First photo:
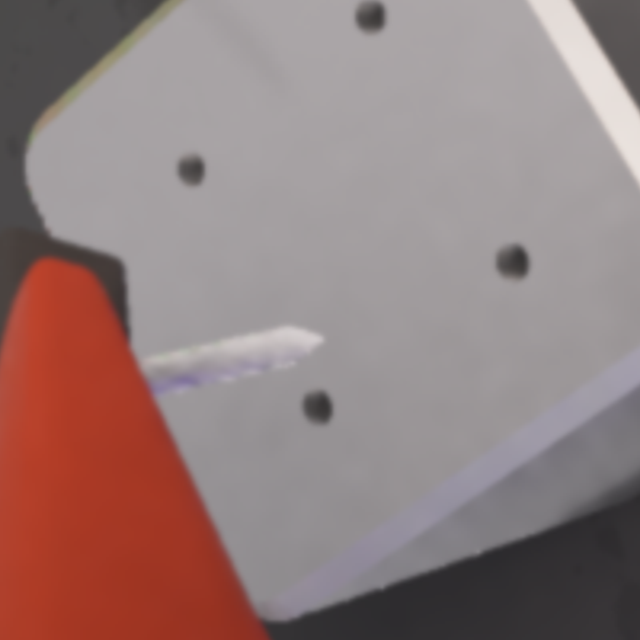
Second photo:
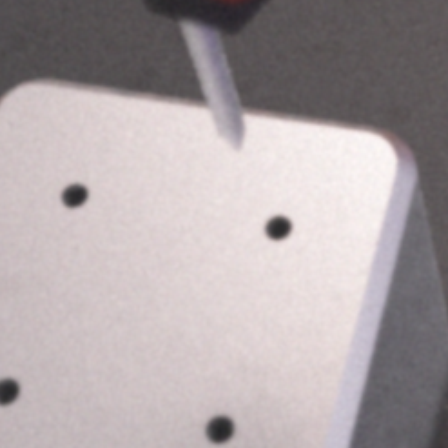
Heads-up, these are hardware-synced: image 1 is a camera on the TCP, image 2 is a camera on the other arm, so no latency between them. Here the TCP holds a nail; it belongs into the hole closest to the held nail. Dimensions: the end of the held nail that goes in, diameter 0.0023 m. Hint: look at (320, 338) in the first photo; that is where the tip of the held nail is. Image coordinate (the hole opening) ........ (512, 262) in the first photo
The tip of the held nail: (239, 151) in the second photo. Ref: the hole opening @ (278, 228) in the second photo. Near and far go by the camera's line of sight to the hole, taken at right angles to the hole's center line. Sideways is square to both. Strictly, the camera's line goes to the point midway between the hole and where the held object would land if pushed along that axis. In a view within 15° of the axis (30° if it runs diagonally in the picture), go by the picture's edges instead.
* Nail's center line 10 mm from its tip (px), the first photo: (228, 360)
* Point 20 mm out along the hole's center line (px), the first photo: (343, 294)
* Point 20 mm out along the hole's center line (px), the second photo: (233, 117)
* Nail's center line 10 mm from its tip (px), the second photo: (216, 81)
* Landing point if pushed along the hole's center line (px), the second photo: (284, 259)
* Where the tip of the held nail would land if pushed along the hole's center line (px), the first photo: (491, 302)

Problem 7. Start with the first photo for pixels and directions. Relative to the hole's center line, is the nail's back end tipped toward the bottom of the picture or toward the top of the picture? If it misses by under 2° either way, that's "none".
none

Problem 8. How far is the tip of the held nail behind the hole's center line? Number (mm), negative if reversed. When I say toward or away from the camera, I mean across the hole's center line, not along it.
+2.4

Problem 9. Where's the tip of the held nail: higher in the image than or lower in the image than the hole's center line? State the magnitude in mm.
2.4 mm lower

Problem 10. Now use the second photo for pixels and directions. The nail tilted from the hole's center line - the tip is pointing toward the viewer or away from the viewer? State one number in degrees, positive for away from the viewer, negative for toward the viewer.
-0.8
